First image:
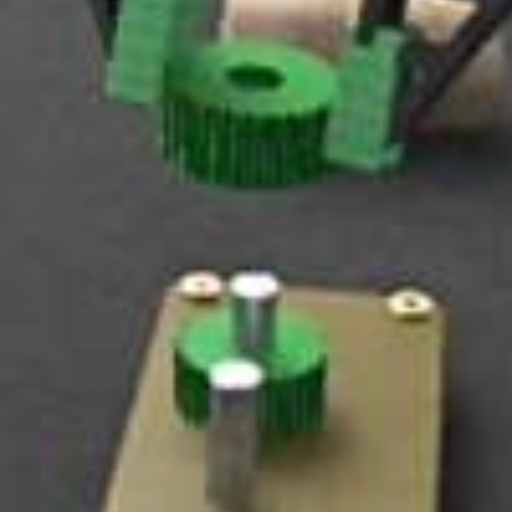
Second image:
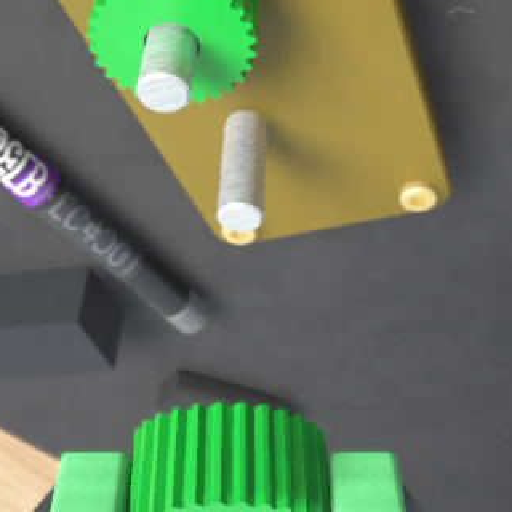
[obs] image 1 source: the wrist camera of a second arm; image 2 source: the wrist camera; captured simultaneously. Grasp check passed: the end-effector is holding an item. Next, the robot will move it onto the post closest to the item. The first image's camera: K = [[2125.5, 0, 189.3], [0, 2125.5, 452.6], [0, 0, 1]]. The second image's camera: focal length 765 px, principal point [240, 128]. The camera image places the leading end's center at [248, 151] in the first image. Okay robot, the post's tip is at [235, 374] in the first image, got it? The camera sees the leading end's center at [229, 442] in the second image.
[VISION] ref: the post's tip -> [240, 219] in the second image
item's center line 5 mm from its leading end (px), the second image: [229, 490]
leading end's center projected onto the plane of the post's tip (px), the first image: [237, 376]
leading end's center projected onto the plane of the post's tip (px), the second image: [242, 221]
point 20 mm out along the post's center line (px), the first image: [242, 230]
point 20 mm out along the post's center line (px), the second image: [231, 352]
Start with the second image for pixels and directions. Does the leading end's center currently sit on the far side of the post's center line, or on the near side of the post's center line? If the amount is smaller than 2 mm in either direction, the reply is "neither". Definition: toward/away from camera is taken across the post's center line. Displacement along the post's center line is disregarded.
neither
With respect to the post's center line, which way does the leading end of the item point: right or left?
left
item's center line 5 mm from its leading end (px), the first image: [251, 112]
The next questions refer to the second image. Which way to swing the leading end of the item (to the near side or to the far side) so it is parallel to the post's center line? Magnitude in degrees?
1 degree to the far side
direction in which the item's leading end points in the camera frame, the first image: [-0.07, 0.83, 0.56]
